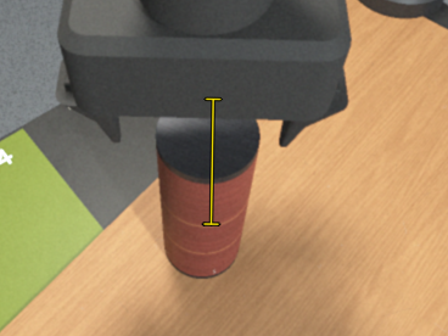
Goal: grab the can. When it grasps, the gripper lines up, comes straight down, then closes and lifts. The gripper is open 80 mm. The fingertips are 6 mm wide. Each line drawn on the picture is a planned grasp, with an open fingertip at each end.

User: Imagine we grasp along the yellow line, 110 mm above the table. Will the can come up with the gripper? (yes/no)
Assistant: yes
